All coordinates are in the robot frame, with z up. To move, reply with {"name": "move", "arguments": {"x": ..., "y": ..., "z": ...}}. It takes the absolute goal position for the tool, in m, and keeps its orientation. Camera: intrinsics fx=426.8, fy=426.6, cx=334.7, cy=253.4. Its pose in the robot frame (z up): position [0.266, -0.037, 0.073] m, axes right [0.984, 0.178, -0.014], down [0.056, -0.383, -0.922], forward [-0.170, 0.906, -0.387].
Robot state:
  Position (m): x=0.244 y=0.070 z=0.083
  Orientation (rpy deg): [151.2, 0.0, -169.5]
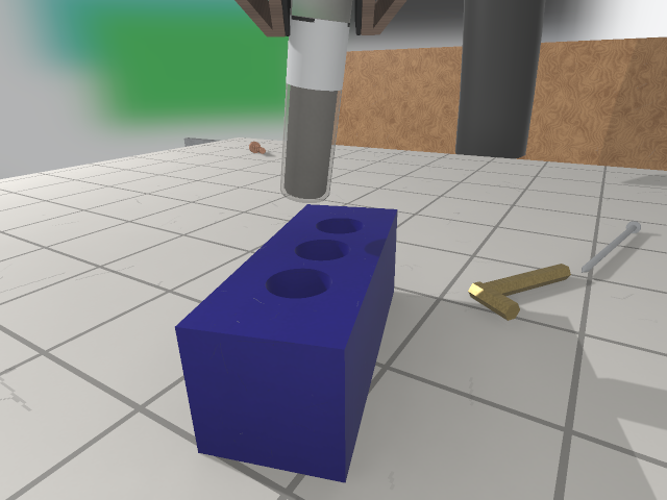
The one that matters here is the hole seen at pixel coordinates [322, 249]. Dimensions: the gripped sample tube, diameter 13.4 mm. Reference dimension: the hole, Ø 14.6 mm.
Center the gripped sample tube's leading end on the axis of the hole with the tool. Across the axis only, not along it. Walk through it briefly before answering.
Now at x=0.244 y=0.070 z=0.083
Move by x=0.007 y=-0.009 z=0.000
x: 0.244 + 0.007 = 0.251
y: 0.070 - 0.009 = 0.061
z: 0.083 + 0.000 = 0.083
Final answer: {"name": "move", "arguments": {"x": 0.251, "y": 0.061, "z": 0.083}}
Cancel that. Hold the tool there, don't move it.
{"name": "move", "arguments": {"x": 0.244, "y": 0.070, "z": 0.083}}
